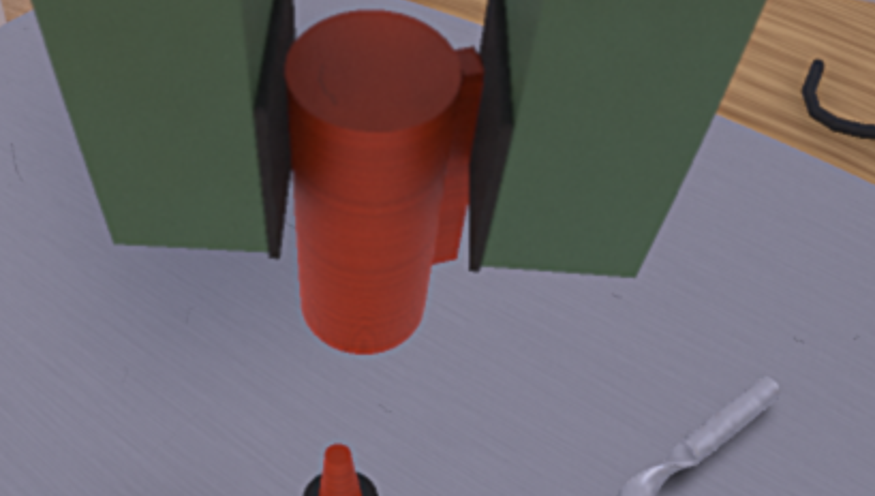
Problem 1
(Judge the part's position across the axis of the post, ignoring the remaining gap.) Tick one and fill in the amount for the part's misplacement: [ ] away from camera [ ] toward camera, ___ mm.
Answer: Away from camera, 8 mm
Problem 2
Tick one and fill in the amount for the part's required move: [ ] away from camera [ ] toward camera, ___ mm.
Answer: Toward camera, 8 mm
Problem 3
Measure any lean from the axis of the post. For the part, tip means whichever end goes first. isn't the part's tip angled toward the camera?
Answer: no
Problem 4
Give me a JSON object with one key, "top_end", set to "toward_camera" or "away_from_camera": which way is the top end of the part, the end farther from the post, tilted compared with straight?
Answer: {"top_end": "toward_camera"}
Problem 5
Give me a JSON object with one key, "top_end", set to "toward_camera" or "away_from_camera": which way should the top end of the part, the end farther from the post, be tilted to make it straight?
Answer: {"top_end": "away_from_camera"}
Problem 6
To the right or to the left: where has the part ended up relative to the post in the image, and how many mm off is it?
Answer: To the right, 3 mm
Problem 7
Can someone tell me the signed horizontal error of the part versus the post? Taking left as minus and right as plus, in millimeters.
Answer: +3 mm
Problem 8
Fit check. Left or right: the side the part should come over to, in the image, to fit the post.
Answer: Left
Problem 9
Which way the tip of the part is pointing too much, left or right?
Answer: It points too much to the left.
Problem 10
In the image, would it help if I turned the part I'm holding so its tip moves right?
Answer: Yes
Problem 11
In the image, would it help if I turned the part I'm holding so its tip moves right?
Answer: Yes
